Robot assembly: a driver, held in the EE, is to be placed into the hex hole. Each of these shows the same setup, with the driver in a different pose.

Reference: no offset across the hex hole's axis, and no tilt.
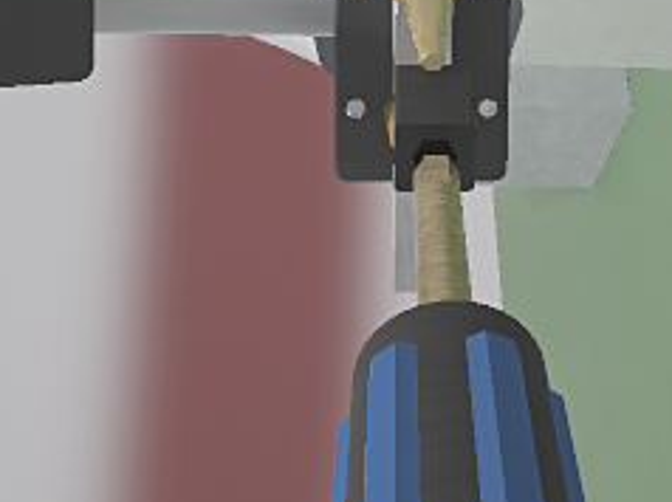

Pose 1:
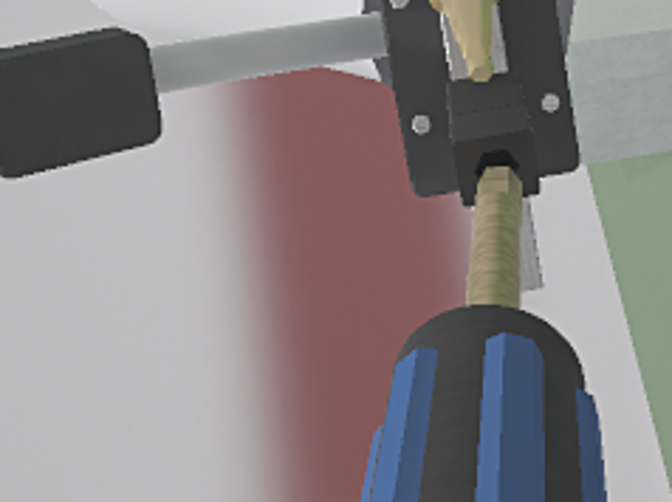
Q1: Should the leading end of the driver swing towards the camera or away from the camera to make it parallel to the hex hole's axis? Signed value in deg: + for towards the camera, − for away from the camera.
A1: 3

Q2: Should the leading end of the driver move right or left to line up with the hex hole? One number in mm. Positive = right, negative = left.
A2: 0.0

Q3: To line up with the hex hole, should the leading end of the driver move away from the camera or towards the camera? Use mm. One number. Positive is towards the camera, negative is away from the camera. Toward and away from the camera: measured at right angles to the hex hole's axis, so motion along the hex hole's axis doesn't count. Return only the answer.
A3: 0.0
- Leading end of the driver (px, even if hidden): (499, 183)
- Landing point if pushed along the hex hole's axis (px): (497, 168)

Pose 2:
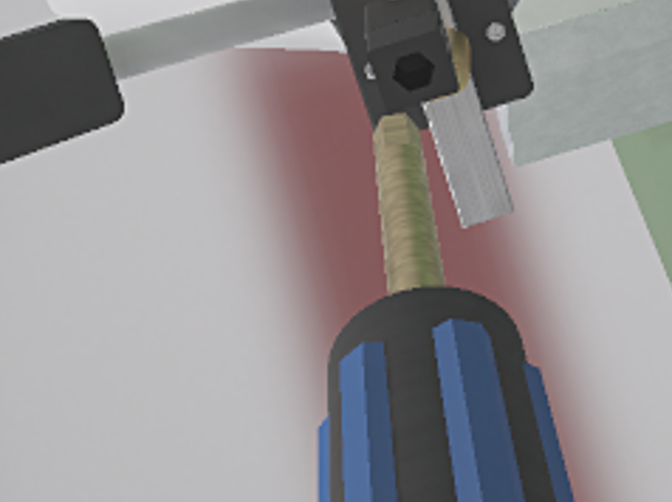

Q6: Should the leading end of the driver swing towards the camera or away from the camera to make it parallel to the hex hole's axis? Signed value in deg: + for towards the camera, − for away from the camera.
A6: -6

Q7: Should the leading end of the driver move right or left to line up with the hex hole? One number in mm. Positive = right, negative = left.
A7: 4.1

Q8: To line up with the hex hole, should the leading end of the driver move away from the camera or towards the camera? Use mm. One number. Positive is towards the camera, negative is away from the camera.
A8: 1.8
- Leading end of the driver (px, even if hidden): (395, 130)
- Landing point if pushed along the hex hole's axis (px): (392, 83)

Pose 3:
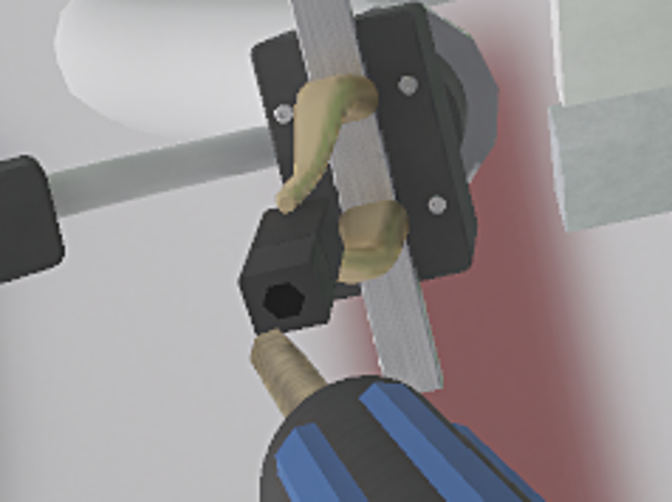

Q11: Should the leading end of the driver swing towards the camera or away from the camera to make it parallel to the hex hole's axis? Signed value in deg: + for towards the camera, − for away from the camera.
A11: 23

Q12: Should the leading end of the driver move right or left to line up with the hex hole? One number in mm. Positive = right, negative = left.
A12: -0.2

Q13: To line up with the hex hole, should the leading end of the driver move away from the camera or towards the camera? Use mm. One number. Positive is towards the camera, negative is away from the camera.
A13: -1.2
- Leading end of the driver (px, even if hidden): (270, 350)
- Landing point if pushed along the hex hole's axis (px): (286, 295)

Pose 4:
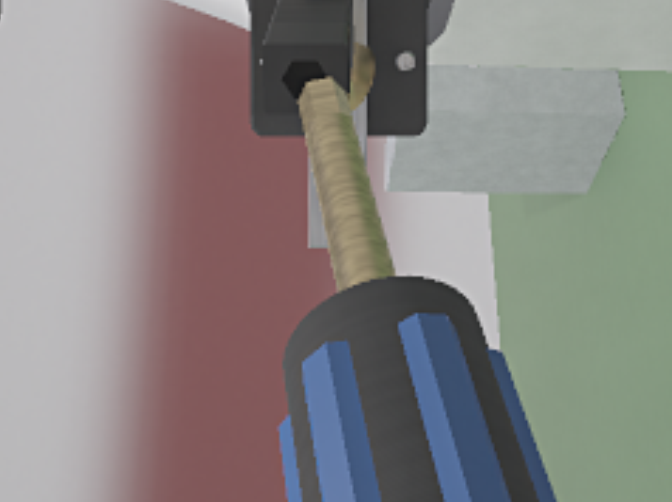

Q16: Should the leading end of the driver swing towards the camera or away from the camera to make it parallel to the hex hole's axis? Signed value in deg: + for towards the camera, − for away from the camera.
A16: -9

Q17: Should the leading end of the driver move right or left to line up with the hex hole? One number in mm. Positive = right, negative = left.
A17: -3.0

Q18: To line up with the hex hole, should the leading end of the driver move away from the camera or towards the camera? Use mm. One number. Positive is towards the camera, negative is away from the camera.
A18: -2.5
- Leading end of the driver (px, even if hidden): (321, 94)
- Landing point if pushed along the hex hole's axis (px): (325, 69)
